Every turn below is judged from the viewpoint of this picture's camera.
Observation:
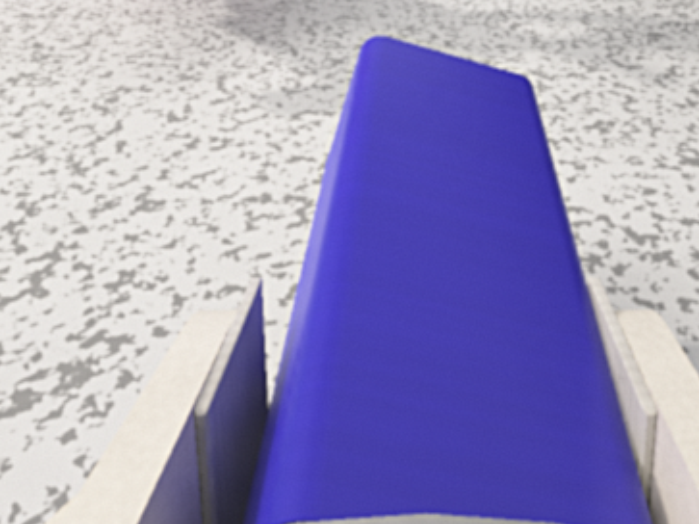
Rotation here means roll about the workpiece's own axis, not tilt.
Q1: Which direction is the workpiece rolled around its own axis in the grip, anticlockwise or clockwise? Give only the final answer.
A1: Clockwise

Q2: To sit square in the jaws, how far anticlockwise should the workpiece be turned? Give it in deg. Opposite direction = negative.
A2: +17.2

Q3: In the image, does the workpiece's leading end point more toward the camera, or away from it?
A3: Away
